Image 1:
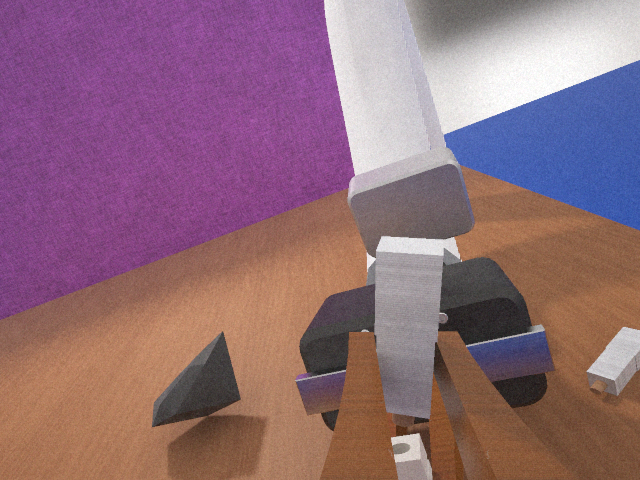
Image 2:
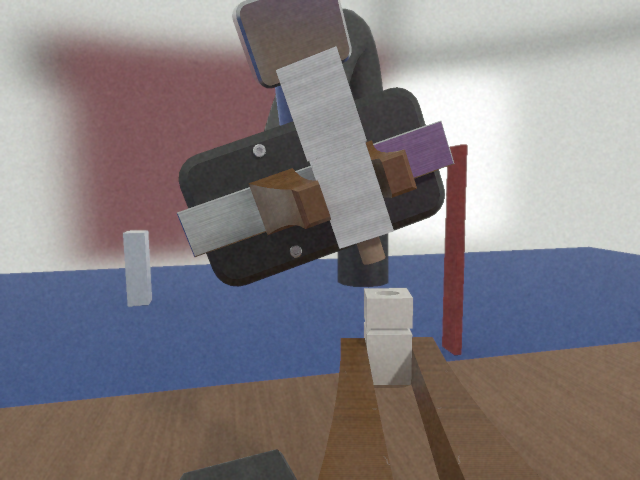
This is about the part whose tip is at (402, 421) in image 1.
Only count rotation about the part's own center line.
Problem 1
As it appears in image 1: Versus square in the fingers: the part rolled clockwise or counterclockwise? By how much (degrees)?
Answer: 13° clockwise
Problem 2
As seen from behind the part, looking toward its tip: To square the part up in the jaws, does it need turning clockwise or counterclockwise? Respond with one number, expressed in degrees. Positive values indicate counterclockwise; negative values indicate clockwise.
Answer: 13
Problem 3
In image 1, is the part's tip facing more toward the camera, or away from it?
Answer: away
